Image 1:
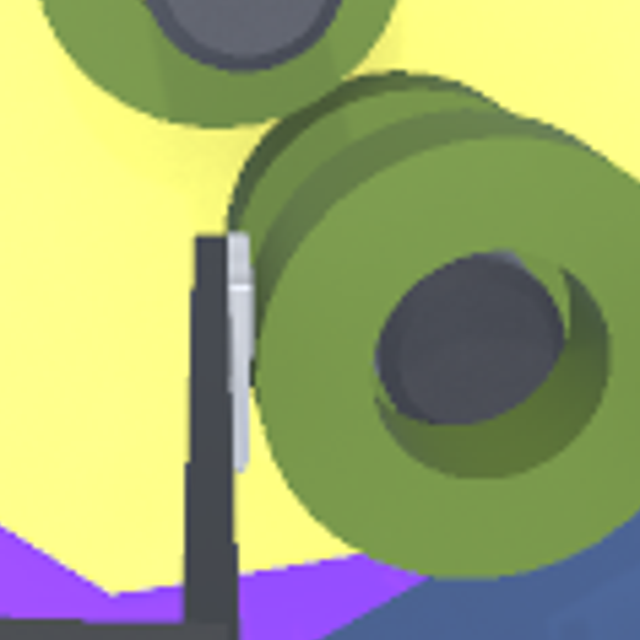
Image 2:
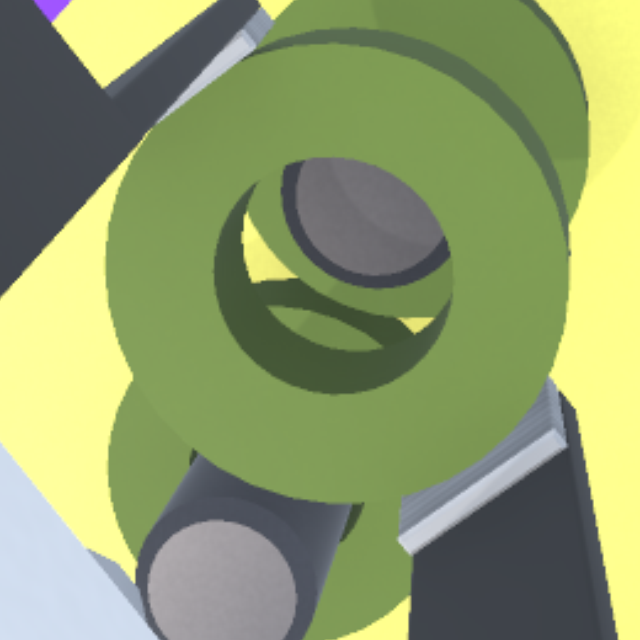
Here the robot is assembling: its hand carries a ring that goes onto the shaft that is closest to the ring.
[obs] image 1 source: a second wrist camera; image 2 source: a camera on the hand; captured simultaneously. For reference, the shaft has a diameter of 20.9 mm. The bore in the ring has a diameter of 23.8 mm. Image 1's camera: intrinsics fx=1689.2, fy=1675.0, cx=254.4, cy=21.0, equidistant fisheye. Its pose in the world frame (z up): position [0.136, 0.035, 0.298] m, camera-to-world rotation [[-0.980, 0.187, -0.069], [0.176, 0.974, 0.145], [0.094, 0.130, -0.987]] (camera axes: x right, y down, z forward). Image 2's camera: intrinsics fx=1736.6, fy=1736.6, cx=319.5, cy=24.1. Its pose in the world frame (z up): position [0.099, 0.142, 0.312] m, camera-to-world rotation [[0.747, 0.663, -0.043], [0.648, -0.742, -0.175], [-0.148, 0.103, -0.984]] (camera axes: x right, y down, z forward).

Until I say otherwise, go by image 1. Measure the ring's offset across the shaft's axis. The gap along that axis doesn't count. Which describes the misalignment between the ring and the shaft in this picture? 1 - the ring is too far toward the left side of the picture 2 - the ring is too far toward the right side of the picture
1
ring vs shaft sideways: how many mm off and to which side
2.2 mm, left
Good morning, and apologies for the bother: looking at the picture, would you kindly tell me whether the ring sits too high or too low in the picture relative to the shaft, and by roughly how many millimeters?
Too high, by 4.5 mm
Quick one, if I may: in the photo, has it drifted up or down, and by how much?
Up, 4.5 mm
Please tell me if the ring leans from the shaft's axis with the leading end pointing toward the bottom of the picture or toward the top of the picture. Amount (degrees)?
0°
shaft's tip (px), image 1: [476, 356]
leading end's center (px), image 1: [460, 321]
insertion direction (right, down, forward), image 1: [-0.09, -0.13, 0.99]
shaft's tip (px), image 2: [373, 198]
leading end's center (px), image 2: [352, 241]
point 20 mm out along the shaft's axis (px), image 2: [349, 240]
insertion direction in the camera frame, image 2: [0.15, -0.10, 0.98]
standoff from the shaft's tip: 0.13 cm
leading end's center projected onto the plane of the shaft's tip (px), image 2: [353, 239]
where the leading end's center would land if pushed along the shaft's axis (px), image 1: [458, 317]
